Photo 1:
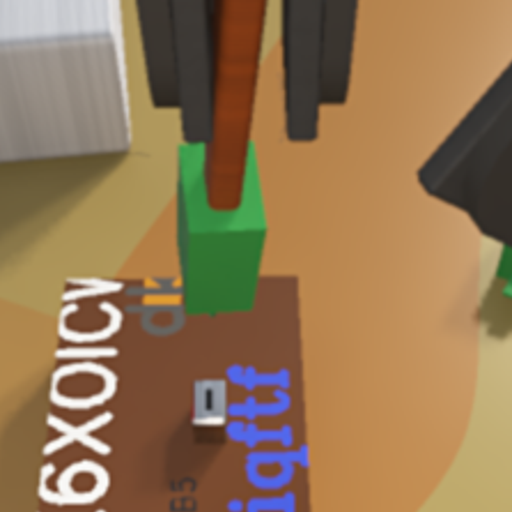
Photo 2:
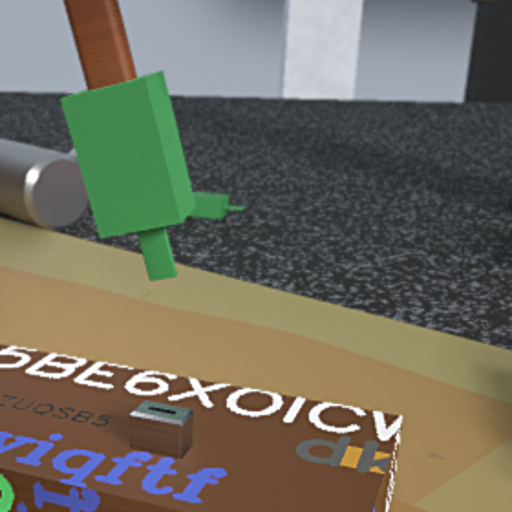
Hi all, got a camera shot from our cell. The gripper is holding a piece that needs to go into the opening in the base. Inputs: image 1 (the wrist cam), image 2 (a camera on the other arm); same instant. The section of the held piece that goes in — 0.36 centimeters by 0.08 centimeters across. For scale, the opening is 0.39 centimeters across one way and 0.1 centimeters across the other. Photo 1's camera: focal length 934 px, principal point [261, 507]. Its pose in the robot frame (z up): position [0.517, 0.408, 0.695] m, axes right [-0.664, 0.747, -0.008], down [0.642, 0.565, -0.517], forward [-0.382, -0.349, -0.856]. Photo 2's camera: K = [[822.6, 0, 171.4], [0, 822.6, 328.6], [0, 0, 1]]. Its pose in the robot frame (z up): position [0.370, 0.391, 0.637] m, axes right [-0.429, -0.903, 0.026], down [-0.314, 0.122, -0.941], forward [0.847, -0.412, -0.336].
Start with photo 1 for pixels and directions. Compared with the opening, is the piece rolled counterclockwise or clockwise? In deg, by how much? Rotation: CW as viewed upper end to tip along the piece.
7° counterclockwise

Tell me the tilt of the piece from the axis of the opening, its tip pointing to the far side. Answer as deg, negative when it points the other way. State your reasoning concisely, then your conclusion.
If it were straight, the piece would be seen about 43° from end-on
It's seen about 29° from end-on
Its upper end leans 43 - 29 = 14° to the near side, so its tip points to the far side
Answer: +14

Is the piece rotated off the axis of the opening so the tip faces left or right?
Left

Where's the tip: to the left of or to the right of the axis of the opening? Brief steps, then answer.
Tip at [211, 304], opening at [208, 399]
Gap along the axis ≈ 18.9 mm
Pushed straight in, it lands at [218, 397]
Its miss has a component of 9.6 px right
Scale that way ≈ 7.0 px/mm
Offset = 9.6 / 7.0 = 1.4 mm
Answer: Right

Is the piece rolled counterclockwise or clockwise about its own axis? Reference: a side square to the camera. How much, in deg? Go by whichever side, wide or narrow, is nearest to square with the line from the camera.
12° counterclockwise
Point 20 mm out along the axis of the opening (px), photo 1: [199, 300]
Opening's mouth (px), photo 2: [162, 410]
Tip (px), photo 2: [163, 278]
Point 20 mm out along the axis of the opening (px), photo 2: [165, 267]
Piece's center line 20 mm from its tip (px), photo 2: [122, 119]
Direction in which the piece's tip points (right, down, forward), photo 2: [0.24, 0.91, 0.33]
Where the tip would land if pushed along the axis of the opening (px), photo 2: [160, 414]

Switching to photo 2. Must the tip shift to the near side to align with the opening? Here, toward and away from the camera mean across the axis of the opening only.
No

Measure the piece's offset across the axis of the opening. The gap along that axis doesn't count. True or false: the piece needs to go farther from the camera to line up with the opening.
True

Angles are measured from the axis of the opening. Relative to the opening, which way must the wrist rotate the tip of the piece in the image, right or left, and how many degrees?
Left, 16 degrees

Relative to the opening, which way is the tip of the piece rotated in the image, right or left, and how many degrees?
Right, 16 degrees
